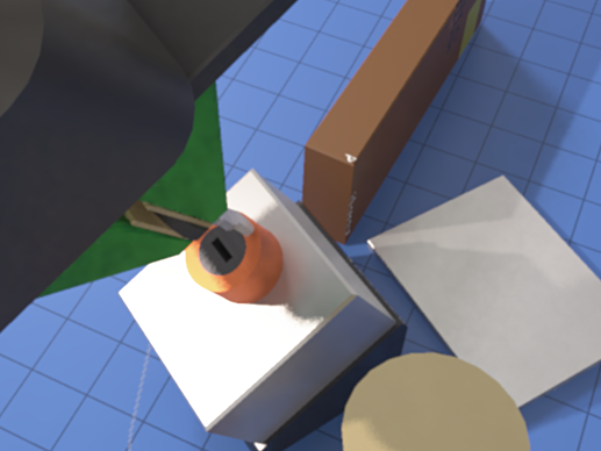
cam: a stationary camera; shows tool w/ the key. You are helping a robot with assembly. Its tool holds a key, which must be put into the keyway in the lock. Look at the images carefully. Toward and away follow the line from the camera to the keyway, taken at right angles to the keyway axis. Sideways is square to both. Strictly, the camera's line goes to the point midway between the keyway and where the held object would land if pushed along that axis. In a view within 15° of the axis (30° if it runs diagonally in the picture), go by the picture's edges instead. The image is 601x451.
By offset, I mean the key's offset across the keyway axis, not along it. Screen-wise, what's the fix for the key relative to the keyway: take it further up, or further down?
Take it further down on the screen.
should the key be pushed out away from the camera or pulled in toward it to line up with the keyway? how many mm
pushed out away from the camera, 2.8 mm
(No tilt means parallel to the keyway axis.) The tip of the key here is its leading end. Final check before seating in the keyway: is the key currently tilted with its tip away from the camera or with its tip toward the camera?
It is tilted with its tip 6° away from the camera.
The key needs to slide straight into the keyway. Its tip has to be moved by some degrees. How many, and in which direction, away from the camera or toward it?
6 degrees, toward the camera.
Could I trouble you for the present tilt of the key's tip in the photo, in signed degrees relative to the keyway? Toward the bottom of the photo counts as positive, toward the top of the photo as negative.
-7°
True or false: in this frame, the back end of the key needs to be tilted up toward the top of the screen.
True
